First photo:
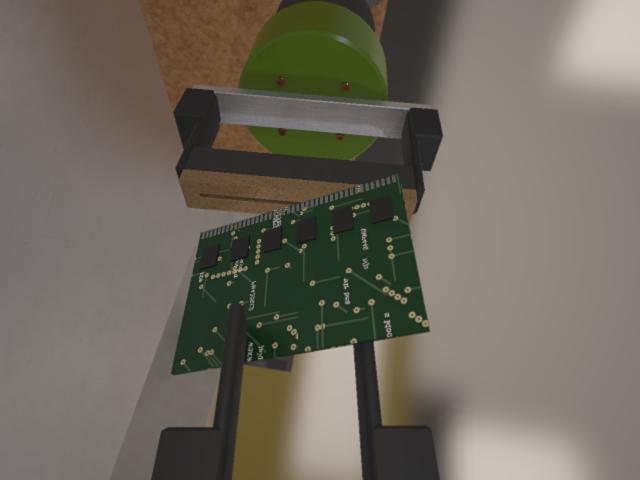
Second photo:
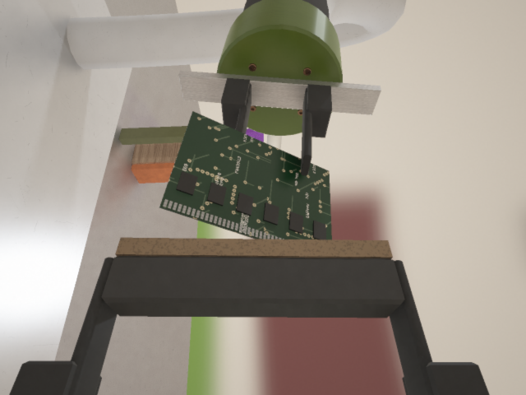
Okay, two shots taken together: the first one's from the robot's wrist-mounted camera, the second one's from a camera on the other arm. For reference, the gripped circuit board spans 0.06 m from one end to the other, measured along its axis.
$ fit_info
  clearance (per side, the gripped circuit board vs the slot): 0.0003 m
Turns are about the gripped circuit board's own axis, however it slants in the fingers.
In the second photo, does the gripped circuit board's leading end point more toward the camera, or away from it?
toward
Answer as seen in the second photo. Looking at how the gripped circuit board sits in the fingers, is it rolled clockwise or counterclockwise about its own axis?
clockwise
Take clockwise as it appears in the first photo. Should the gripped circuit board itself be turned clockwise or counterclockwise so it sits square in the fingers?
clockwise
